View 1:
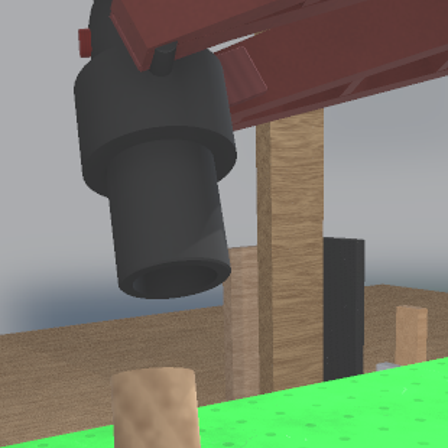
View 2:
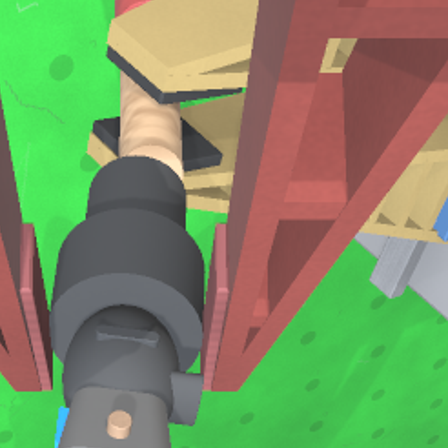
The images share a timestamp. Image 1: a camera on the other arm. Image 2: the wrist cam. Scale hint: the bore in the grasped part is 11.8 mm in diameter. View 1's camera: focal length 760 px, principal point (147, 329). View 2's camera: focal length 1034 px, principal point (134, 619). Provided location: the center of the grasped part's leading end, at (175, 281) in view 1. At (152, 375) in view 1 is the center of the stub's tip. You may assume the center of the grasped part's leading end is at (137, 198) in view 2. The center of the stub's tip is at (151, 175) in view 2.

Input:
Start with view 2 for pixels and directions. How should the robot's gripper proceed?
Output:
Swing the grasped part's rear end 4° right and 2° toward the camera, pivoting on its leading end. Shift the grasped part 2 mm right and 5 mm away from the camera. Then push it straight on.
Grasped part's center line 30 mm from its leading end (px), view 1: (149, 92)
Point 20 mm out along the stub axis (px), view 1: (142, 230)
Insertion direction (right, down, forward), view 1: [0.07, 0.97, -0.23]
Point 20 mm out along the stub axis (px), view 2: (152, 249)
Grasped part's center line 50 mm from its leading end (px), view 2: (115, 434)
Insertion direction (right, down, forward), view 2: [0.00, -0.83, 0.55]
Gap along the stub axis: 14 mm
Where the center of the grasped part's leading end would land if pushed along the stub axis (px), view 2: (137, 149)
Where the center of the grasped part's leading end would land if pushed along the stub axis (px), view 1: (182, 377)
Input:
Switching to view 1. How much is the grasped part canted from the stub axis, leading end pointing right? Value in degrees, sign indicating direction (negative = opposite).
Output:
+3
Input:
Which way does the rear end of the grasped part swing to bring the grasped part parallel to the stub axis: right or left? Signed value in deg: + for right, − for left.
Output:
+3
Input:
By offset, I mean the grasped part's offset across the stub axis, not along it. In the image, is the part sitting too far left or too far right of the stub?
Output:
Right
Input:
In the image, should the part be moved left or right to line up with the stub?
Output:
Left
